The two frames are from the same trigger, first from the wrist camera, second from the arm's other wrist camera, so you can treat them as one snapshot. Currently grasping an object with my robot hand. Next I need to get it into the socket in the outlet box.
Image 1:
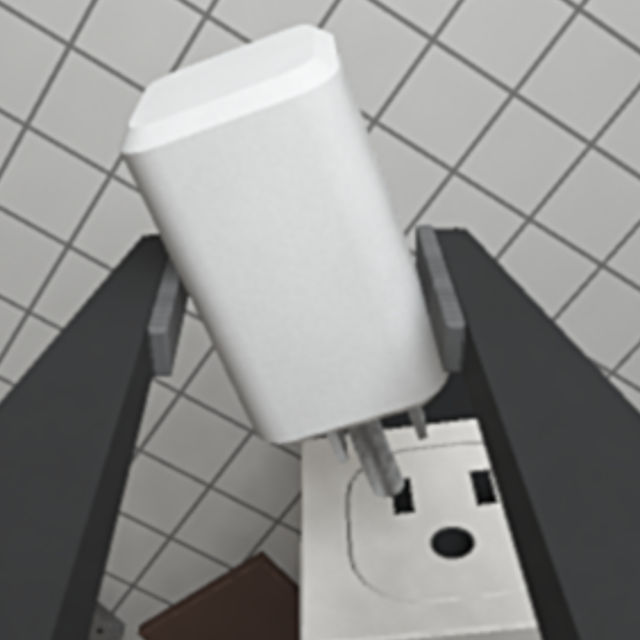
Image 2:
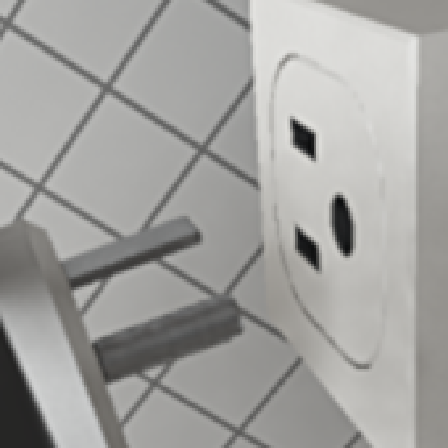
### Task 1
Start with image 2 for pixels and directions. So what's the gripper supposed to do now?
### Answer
Tilt the object's rear end 10° toward the top of the picture and 4° nearer to the camera, pivoting on its leading end. Shift the object 7 mm toward the top of the picture and 4 mm nearer to the camera. Then push it straight in.
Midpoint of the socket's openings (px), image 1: (447, 514)
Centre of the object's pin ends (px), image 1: (385, 460)
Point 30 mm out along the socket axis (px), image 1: (426, 347)
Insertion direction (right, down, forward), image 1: [0.17, 0.90, 0.40]
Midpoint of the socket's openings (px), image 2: (321, 208)
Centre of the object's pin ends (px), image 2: (222, 292)
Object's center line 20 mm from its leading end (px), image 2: (51, 354)
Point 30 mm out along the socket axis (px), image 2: (41, 258)
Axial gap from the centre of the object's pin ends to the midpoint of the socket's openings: 11 mm
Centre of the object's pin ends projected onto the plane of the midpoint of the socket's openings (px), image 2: (321, 275)
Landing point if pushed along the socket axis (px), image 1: (394, 516)

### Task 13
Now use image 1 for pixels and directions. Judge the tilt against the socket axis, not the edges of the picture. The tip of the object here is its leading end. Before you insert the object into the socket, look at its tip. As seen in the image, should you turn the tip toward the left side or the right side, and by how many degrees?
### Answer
The left side, 11 degrees

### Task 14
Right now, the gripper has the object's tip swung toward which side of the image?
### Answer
Right
